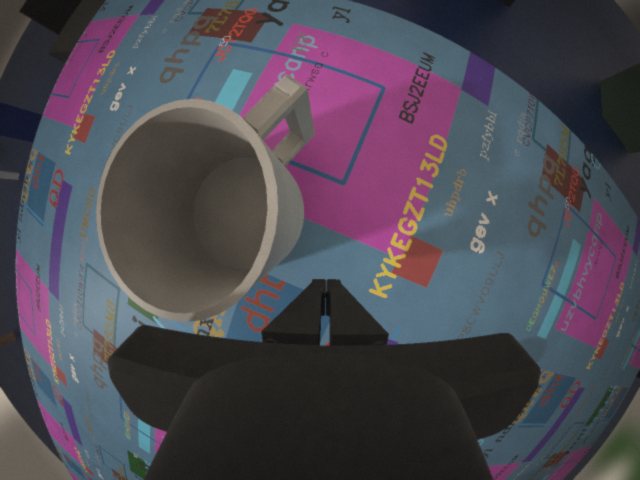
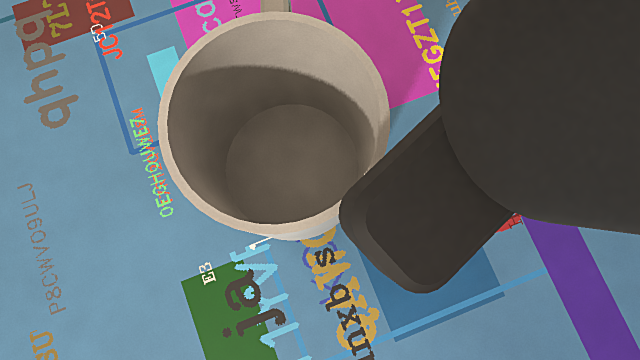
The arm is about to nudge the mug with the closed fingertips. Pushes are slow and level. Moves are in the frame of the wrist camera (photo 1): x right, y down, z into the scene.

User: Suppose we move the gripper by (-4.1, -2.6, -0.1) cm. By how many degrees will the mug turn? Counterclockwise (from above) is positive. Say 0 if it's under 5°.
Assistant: -21

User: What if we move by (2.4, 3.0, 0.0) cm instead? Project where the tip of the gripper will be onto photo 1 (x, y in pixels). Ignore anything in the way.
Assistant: (367, 340)
